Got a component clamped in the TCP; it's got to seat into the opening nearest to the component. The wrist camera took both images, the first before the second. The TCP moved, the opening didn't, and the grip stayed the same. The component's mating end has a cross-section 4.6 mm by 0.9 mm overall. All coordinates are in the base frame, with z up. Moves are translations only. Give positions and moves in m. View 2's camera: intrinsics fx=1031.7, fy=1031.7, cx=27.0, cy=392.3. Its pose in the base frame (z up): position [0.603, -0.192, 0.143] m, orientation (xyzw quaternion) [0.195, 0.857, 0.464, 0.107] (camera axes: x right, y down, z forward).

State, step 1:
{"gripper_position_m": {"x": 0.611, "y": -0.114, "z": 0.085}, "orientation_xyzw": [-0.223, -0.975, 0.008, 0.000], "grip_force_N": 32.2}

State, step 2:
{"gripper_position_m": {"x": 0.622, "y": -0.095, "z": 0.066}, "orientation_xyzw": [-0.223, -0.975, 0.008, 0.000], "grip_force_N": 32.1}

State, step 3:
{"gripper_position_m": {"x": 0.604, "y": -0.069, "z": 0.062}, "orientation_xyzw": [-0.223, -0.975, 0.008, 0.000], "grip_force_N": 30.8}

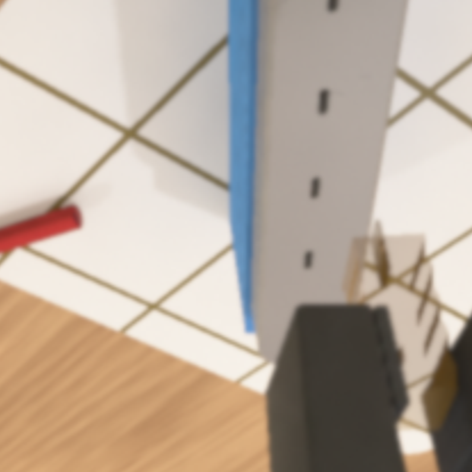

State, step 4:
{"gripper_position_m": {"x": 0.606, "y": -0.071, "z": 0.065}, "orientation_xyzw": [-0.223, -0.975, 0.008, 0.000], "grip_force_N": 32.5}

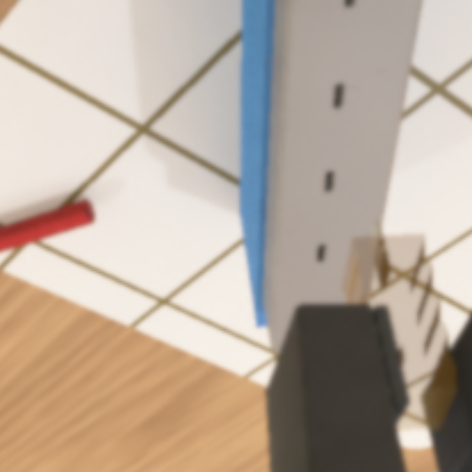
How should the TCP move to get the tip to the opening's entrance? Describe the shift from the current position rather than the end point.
{"x": 0.001, "y": 0.001, "z": -0.030}
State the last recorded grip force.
32.5 N
